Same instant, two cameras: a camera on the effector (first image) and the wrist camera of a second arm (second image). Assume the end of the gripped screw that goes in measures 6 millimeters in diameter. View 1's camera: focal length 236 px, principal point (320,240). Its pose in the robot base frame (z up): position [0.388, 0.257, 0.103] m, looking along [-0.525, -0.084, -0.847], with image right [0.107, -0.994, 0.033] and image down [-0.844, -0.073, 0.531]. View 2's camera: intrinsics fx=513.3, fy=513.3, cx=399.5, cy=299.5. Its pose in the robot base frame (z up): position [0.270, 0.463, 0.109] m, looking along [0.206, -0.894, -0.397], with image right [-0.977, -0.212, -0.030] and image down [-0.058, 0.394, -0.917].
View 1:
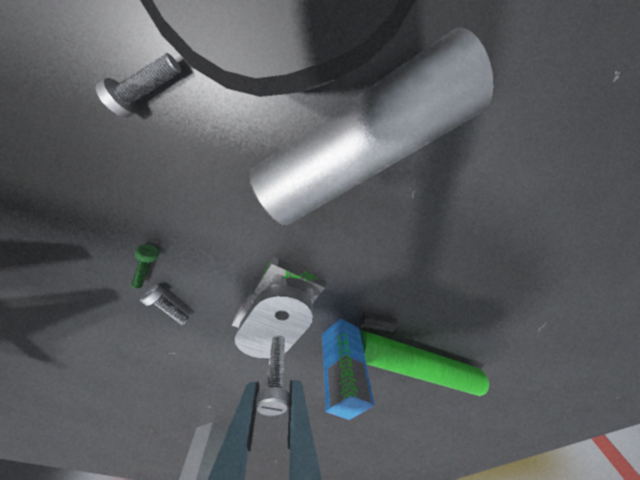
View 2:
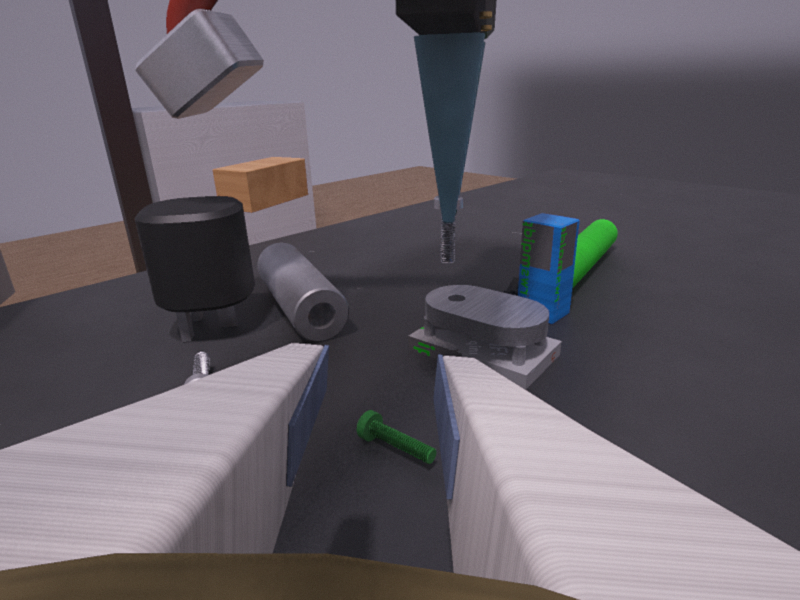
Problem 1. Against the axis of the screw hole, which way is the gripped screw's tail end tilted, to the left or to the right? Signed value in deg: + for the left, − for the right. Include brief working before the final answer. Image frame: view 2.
Leading end at (447,261)
10 mm back along its center line: (448,238)
If it were straight, that would be at (447,238)
The difference has a component of 0.1 px to the right
At about 2.47 px/mm, that's 0.1 / 2.47 = 0.0 mm
Its tail end leans asin(0.0 / 10) = 0° that way
=> 0
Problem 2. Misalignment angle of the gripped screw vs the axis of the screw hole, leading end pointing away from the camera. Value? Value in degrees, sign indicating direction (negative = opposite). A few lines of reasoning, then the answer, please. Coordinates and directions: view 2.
If it were straight, the gripped screw would be seen about 71° from end-on
It's seen about 73° from end-on
Its tail end leans 73 - 71 = 2° further from the camera, so its leading end points nearer to the camera
=> -2
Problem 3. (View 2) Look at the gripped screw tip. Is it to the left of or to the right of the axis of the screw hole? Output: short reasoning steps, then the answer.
Leading end at (447,261), screw hole at (456,298)
Gap along the axis ≈ 16.2 mm
Pushed straight in, it lands at (447,297)
Its miss has a component of 9.2 px to the left
Scale that way ≈ 2.36 px/mm
Offset = 9.2 / 2.36 = 3.9 mm
=> Left
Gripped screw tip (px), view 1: (278,339)
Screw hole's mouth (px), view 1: (282,315)
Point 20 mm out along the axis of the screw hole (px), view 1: (277,352)
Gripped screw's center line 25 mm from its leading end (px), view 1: (272,403)
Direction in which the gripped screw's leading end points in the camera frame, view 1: [-0.07, -0.53, 0.84]
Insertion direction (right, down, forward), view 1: [-0.03, -0.53, 0.85]
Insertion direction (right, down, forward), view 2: [0.03, 0.92, 0.40]
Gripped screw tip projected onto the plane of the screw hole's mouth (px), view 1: (282,310)
